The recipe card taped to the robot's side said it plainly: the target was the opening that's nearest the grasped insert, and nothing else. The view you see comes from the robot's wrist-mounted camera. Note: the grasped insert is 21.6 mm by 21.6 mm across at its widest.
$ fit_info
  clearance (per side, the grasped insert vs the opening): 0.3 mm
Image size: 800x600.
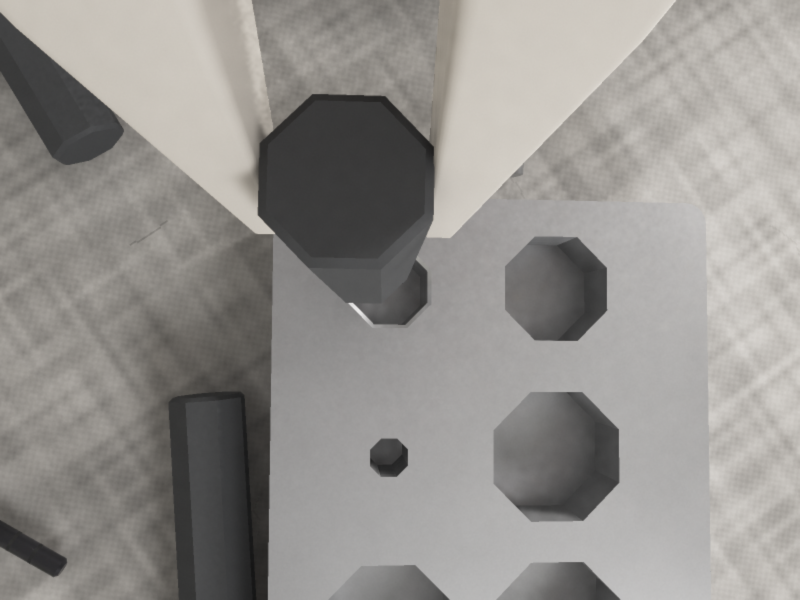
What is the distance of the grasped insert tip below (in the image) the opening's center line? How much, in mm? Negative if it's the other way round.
-4.7

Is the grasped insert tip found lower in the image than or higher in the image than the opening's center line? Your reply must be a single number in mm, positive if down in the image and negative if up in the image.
-4.7

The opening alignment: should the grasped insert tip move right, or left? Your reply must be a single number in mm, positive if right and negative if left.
8.4

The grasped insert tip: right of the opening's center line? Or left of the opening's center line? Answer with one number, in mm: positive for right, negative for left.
-8.4

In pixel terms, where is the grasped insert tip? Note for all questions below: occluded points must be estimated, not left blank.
[364, 261]

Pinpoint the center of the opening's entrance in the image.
[390, 286]

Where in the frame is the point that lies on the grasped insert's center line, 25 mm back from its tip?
[362, 249]

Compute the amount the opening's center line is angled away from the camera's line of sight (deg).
6

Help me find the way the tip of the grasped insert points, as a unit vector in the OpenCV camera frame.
[-0.02, 0.05, 1.00]

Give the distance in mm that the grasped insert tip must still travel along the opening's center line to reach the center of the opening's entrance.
Hard to tell when looking along the axis: probably 11 to 33 mm. A look from the side would settle it.

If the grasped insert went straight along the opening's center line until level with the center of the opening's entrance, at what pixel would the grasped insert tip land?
[361, 270]
